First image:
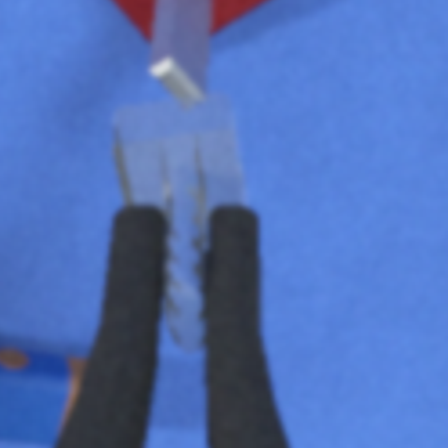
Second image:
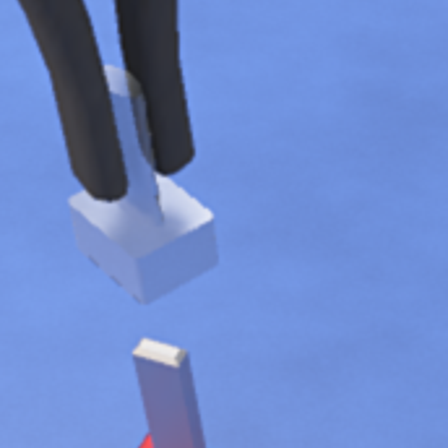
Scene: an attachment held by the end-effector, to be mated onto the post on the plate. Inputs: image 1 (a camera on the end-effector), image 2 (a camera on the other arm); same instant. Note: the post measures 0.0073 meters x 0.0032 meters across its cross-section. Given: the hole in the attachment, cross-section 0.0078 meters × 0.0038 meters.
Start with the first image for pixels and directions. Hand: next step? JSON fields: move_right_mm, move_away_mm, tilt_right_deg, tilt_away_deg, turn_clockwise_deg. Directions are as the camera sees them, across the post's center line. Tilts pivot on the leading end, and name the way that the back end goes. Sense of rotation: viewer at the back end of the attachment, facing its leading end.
{"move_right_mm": -1.3, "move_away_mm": 1.1, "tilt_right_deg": -2, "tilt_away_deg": 4, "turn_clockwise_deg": -28}
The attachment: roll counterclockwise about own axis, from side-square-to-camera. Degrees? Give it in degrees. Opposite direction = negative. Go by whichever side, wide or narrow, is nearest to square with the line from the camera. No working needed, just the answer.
9
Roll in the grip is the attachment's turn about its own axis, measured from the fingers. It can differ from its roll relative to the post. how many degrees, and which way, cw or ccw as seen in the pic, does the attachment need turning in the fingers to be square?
8° cw
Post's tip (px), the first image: x=177, y=88
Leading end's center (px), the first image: x=183, y=163
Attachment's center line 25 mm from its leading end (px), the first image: x=185, y=296
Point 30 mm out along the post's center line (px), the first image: x=165, y=243
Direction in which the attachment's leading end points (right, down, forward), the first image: [-0.05, -0.51, 0.86]
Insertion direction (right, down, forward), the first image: [0.00, -0.57, 0.82]
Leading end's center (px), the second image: x=147, y=256
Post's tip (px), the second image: x=159, y=348
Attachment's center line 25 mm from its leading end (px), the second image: x=122, y=103
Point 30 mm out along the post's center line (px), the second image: x=127, y=192
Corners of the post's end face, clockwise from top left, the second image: x=143, y=338, x=179, y=349, x=174, y=357, x=138, y=346
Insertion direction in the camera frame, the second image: [0.15, 0.63, 0.76]
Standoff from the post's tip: 16.8 mm
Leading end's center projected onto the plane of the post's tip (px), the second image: x=164, y=339
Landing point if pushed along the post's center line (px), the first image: x=189, y=82
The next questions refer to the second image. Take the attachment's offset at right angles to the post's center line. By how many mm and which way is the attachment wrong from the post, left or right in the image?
1.0 mm right
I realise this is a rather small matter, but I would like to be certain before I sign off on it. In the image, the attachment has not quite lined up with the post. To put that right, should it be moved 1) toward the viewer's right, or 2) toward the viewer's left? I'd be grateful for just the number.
2
